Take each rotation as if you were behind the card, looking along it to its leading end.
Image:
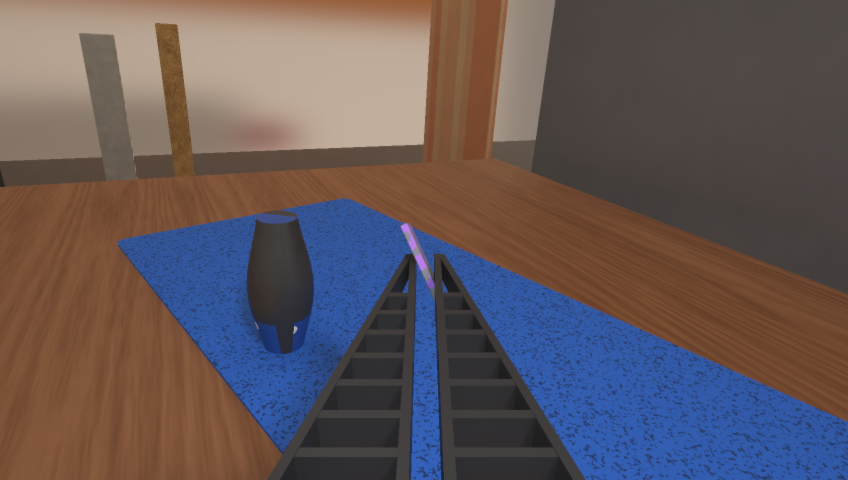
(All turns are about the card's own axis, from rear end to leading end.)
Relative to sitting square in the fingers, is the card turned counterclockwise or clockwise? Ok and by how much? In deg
Counterclockwise, 25 deg

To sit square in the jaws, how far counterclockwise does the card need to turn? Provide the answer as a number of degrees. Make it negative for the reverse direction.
-25
